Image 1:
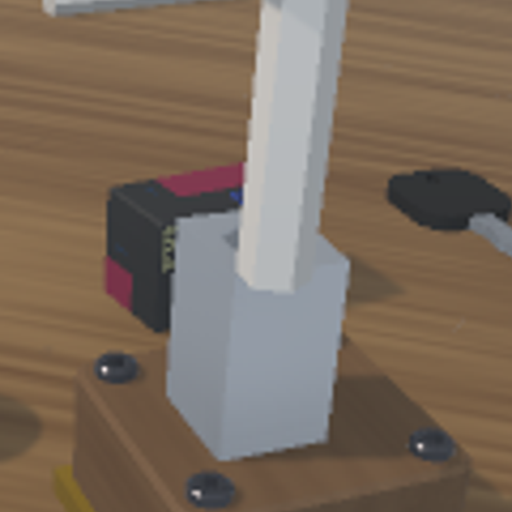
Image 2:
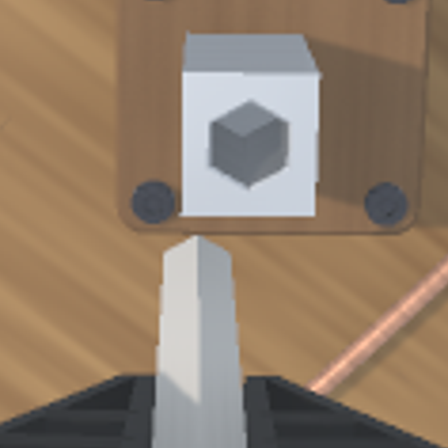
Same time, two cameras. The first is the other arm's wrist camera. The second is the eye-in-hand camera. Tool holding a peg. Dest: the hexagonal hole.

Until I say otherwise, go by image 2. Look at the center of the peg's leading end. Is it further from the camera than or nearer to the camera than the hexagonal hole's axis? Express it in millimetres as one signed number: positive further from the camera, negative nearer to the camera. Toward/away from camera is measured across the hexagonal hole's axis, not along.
14.7
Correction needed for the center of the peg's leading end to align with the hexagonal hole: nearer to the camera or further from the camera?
nearer
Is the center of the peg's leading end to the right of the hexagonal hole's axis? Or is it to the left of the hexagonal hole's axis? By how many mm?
7.2 mm left
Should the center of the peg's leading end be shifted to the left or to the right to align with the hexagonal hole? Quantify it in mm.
7.2 mm right
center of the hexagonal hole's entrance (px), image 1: x=262, y=239
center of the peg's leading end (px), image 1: x=273, y=276
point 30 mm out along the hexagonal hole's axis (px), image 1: x=284, y=13
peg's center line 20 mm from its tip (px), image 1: x=291, y=119
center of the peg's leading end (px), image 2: x=197, y=270
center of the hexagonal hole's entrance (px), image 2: x=249, y=146
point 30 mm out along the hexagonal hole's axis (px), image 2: x=260, y=224
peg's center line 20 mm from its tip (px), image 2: x=197, y=334
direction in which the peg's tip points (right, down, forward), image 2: [-0.02, -0.22, 0.98]
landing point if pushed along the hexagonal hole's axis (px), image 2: x=197, y=262
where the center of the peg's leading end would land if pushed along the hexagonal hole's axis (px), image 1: x=271, y=297
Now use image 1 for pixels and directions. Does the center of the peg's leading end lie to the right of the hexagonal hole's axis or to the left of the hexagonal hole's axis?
right
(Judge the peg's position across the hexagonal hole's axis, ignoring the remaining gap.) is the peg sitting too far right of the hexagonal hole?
yes
